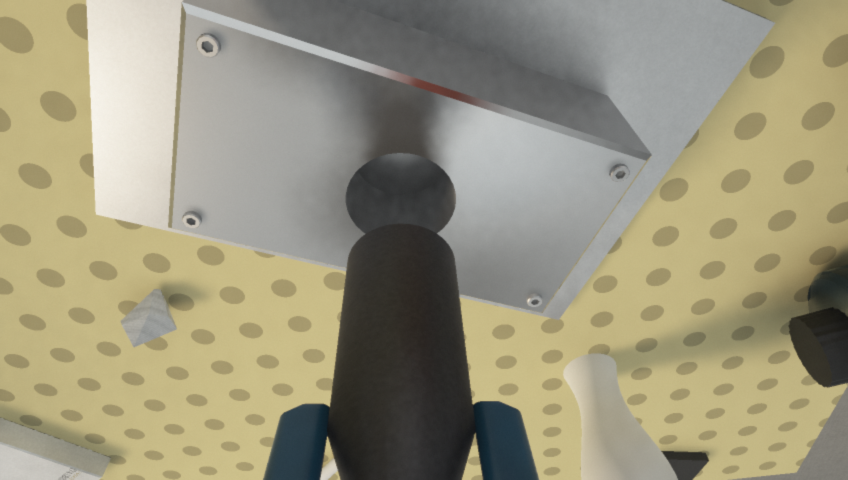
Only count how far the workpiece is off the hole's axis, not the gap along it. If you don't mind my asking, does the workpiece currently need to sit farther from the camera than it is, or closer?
closer

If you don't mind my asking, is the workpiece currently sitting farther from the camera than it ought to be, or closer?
farther
